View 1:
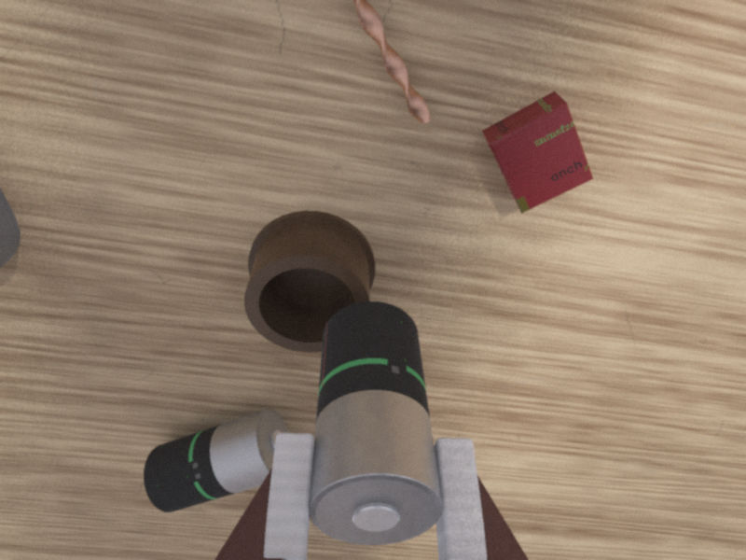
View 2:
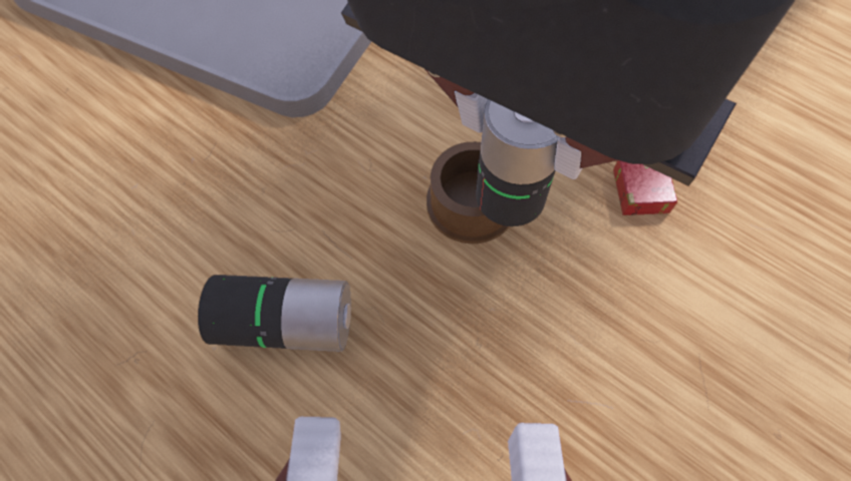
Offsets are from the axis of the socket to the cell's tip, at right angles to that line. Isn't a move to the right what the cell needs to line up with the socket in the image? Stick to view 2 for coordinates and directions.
No
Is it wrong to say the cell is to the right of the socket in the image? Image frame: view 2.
No
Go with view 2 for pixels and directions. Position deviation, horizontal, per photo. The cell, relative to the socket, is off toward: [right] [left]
Right
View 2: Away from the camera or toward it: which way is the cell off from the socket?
toward
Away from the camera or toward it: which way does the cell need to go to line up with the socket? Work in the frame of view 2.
away
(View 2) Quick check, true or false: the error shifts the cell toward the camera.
True
